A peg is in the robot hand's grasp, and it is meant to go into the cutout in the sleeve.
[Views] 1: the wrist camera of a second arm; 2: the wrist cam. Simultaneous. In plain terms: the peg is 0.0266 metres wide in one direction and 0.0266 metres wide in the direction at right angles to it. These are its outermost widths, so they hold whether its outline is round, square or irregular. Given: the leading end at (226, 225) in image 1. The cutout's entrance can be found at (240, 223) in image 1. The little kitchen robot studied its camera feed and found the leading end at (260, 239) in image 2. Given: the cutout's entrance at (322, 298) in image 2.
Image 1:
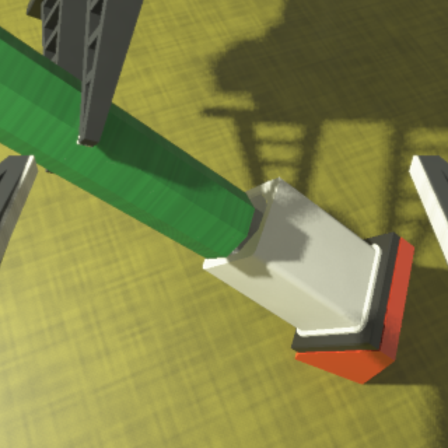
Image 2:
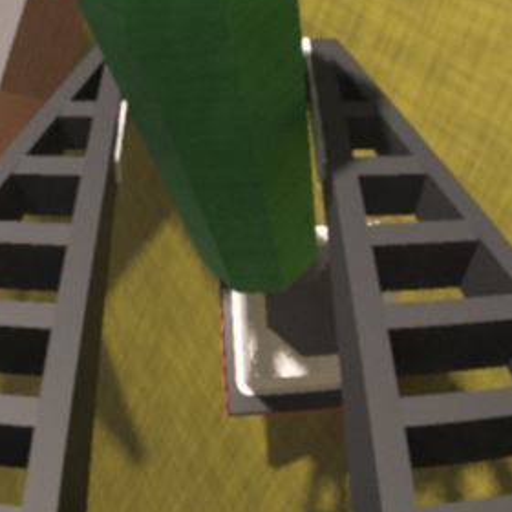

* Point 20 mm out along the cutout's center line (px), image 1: (203, 198)
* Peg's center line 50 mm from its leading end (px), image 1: (119, 159)
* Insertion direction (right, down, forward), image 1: [0.76, 0.55, 0.34]
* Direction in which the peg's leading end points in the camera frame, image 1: [0.71, 0.49, 0.50]
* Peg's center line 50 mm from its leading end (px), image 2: (233, 138)
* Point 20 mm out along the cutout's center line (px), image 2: (334, 283)
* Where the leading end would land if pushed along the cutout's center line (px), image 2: (257, 252)
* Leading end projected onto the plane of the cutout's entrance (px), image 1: (253, 243)
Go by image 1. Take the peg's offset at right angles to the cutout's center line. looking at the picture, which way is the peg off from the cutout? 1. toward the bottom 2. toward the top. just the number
1
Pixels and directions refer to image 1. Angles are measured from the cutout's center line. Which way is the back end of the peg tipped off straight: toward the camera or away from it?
The back end is tipped toward the camera.
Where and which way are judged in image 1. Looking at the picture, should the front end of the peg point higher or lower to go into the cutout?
lower
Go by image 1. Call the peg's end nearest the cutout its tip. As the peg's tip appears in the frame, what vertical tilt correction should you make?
Tip tilted down
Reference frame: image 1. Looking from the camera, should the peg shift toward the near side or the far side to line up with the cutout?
Far side
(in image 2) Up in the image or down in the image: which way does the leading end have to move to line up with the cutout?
Down
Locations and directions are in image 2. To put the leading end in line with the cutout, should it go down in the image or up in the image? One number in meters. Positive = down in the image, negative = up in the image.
0.012
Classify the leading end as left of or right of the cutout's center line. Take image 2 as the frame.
Left
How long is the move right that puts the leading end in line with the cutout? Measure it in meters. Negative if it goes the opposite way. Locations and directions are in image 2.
0.016
